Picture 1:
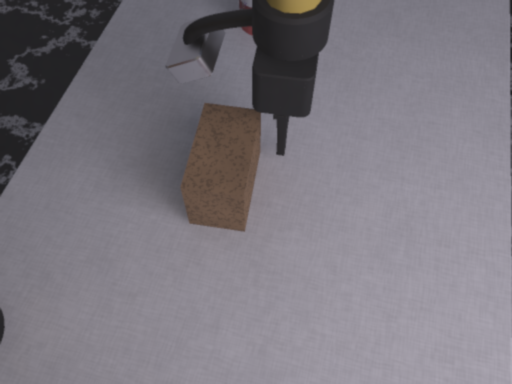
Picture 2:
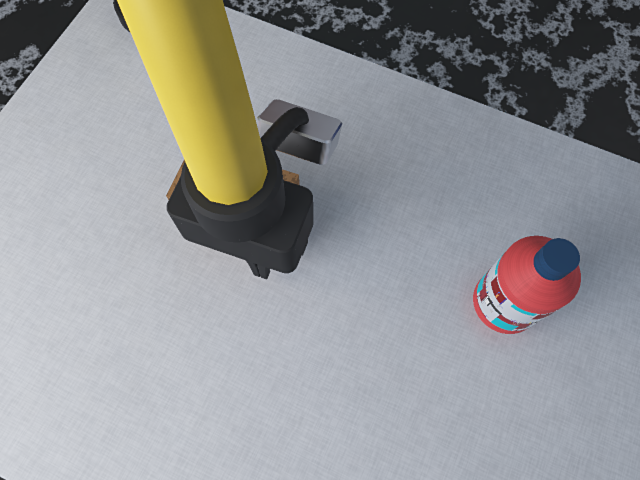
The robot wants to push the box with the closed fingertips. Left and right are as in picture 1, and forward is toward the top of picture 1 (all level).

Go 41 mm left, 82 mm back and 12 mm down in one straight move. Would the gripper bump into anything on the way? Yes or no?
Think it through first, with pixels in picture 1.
Path of the gripper's tip: (281, 150) to (243, 219)
Height above the table: 20 mm to 8 mm
After 64 mm, a finger hits the box at (247, 173).
Answer: Yes
